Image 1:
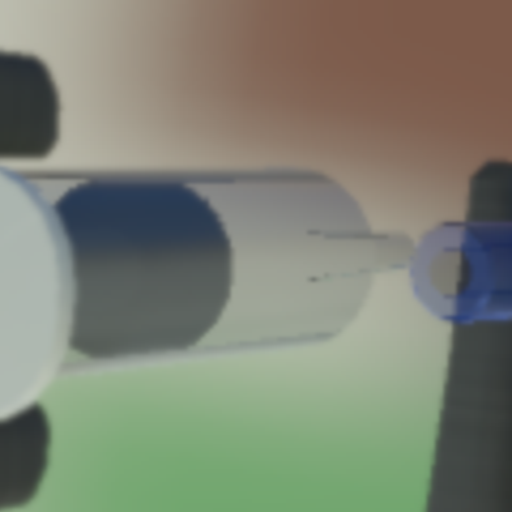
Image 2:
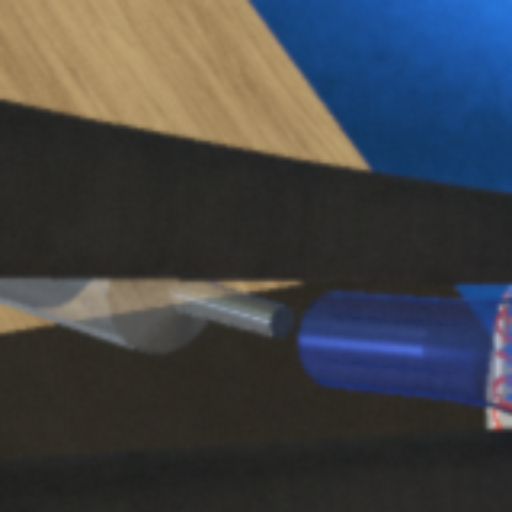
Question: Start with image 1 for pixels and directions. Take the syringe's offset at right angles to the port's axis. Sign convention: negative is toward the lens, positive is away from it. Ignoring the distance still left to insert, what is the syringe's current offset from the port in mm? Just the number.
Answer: -1.1
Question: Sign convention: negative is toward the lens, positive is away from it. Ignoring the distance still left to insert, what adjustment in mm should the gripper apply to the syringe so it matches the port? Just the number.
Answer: 1.1
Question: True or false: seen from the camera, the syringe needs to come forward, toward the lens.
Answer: False
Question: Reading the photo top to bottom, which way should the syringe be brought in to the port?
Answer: Toward the bottom
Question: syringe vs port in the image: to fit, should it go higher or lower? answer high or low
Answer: low
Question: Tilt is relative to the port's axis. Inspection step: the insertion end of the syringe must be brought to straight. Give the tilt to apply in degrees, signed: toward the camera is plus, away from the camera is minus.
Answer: 8°
